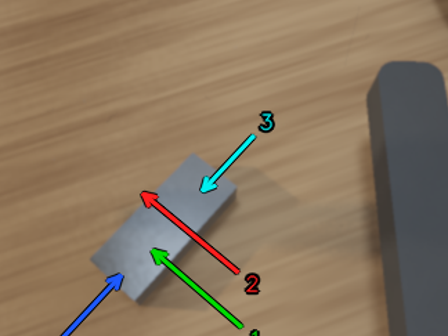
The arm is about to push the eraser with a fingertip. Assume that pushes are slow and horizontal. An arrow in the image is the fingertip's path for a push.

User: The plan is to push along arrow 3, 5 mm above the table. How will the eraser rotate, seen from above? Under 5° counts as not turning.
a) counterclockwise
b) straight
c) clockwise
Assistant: b
